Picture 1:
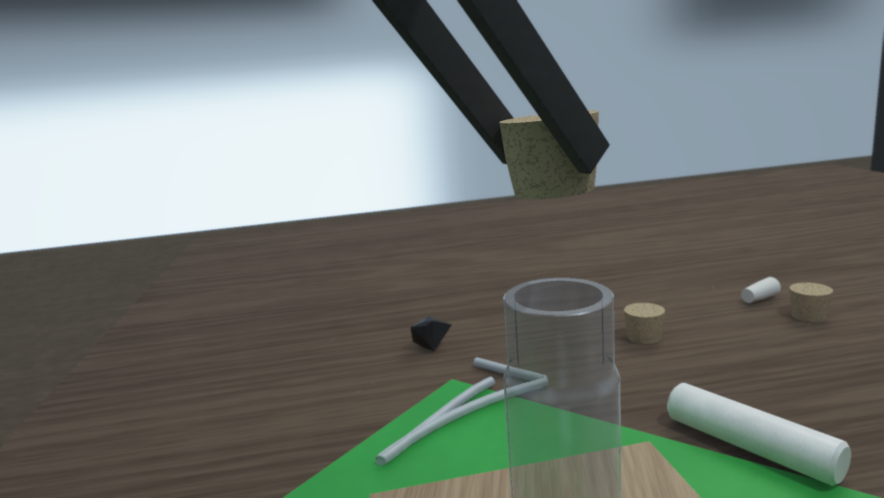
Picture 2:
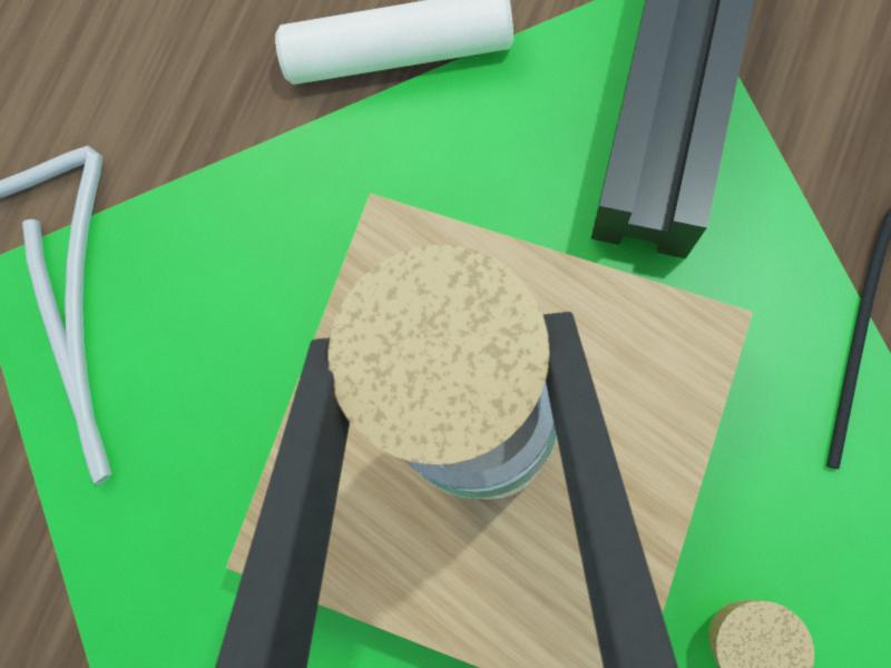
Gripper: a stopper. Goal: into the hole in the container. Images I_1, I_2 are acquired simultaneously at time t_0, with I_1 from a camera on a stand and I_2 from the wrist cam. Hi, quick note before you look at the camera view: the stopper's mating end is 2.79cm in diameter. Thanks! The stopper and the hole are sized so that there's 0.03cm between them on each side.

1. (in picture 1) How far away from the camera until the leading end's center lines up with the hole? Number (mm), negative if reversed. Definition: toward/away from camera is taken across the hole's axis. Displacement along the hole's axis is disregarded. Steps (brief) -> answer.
Leading end at [554, 191], hole at [557, 295]
Gap along the axis ≈ 34.2 mm
Pushed straight in, it lands at [558, 294]
Its miss has a component of 0.1 px away from the camera
Scale that way ≈ 1.07 px/mm
Offset = 0.1 / 1.07 = 0.1 mm
Answer: -0.1

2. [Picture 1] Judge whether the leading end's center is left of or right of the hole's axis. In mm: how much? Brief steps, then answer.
Leading end at [554, 191], hole at [557, 295]
Gap along the axis ≈ 34.2 mm
Pushed straight in, it lands at [558, 294]
Its miss has a component of 0.3 px right
Scale that way ≈ 3.13 px/mm
Offset = 0.3 / 3.13 = 0.1 mm
Answer: 0.1 mm right

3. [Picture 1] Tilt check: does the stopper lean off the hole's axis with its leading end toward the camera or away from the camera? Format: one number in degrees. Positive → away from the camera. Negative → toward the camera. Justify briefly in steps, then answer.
Leading end at [554, 191]
10 mm back along its center line: [551, 158]
If it were straight, that would be at [552, 158]
The difference has a component of 0.1 px away from the camera
At about 0.47 px/mm, that's 0.1 / 0.47 = 0.2 mm
Its back end leans asin(0.2 / 10) = 1° that way, so its leading end points toward the camera
Answer: -1
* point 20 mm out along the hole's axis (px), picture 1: [555, 235]
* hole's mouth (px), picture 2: [469, 400]
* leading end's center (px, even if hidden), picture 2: [456, 374]
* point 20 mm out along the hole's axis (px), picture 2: [462, 387]
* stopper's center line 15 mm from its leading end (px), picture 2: [444, 360]
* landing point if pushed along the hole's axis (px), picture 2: [469, 399]
